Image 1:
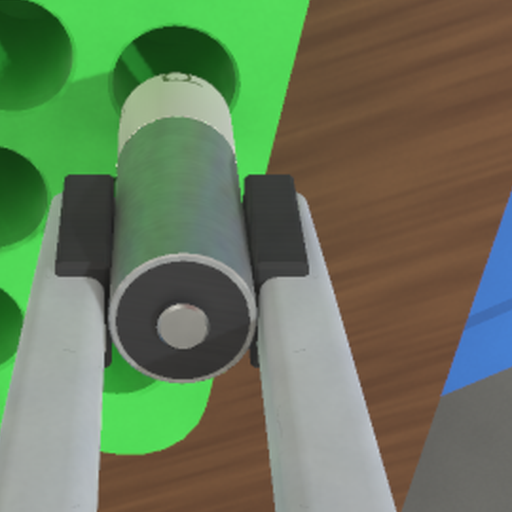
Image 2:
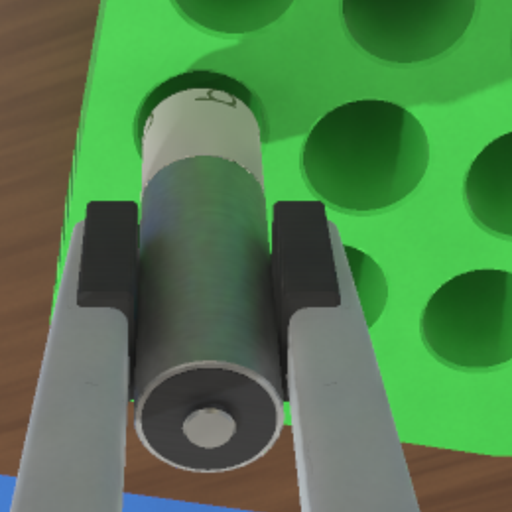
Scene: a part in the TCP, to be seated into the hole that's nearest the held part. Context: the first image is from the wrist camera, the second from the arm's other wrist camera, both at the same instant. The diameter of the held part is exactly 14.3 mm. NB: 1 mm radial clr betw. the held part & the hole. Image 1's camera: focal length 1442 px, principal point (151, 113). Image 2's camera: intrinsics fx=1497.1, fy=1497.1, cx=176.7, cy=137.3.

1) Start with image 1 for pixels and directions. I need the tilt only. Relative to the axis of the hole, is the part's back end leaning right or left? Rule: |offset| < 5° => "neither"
neither
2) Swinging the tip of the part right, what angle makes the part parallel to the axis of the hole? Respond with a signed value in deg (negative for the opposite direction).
0
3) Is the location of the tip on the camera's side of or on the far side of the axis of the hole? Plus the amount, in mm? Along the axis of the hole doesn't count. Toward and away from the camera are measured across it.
3 mm to the far side
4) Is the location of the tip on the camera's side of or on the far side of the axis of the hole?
far side
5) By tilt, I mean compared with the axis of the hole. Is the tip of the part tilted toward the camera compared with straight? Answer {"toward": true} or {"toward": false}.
{"toward": false}
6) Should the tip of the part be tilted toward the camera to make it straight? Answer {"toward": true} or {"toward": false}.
{"toward": true}
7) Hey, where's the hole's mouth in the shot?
(174, 84)
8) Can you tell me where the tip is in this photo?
(175, 124)
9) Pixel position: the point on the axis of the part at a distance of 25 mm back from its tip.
(178, 208)
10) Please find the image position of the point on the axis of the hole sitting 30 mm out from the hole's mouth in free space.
(177, 199)
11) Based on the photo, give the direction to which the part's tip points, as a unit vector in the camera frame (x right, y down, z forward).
[0.00, -0.37, 0.93]
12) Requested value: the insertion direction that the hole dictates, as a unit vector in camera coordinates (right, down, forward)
[0.00, -0.45, 0.89]
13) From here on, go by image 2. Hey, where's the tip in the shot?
(201, 136)
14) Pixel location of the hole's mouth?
(201, 130)
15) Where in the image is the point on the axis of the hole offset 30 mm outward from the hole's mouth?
(205, 256)
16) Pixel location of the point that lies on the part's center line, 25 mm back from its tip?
(204, 260)
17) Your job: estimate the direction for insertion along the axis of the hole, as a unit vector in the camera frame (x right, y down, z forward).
[0.00, -0.46, 0.89]
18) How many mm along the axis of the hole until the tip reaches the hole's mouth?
7 mm
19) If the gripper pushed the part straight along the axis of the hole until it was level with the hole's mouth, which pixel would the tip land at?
(200, 113)
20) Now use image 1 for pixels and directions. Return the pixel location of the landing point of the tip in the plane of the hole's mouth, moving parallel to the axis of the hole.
(174, 101)
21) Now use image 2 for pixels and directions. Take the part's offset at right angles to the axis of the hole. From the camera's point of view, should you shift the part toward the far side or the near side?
The far side
